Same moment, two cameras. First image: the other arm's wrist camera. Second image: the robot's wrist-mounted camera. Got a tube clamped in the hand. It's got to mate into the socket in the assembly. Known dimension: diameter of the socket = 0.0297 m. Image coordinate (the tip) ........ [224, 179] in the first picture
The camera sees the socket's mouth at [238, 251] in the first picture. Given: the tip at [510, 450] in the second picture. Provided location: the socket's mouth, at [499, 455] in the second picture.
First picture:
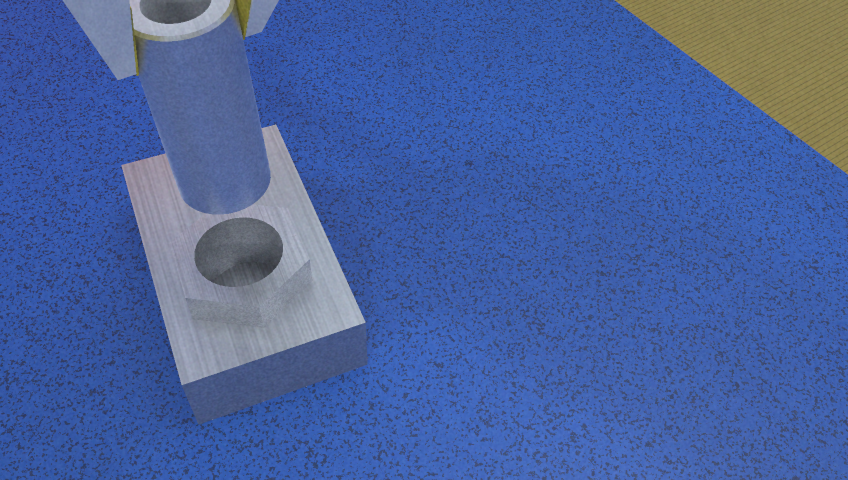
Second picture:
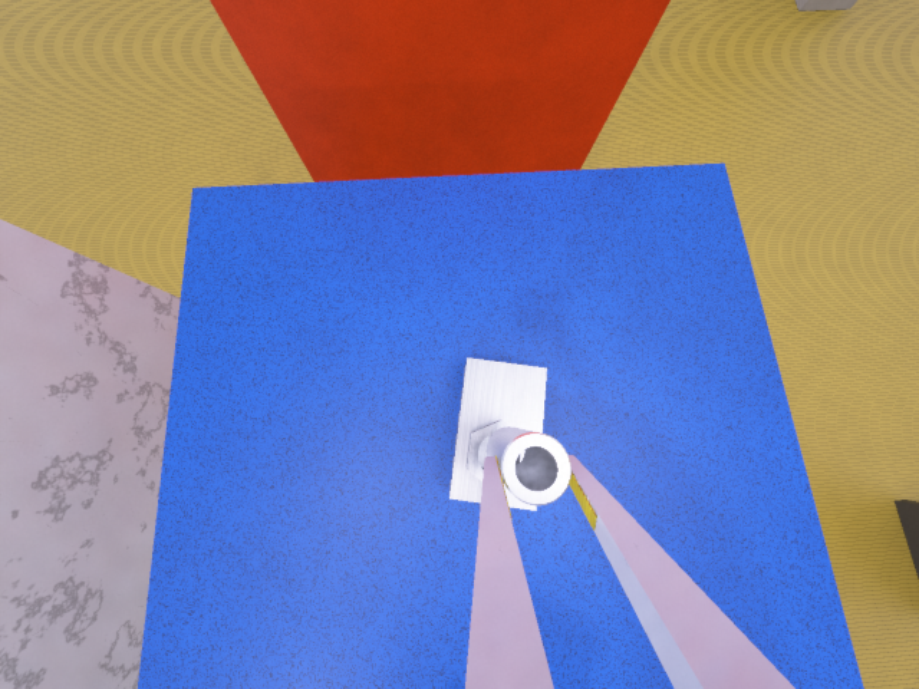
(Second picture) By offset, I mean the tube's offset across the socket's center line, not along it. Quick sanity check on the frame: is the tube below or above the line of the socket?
Above
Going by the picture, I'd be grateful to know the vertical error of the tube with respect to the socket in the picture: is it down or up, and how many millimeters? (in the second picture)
Up, 6.0 mm
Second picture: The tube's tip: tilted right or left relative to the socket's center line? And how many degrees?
right, 1°
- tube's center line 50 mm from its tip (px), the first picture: [190, 53]
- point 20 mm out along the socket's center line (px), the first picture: [229, 212]
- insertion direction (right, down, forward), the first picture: [-0.03, 0.62, 0.78]
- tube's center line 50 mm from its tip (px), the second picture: [527, 462]
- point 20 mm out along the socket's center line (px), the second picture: [504, 459]
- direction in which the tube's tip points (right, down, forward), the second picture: [0.01, 0.20, 0.98]
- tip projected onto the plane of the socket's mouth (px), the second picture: [502, 446]
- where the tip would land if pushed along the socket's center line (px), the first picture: [238, 236]
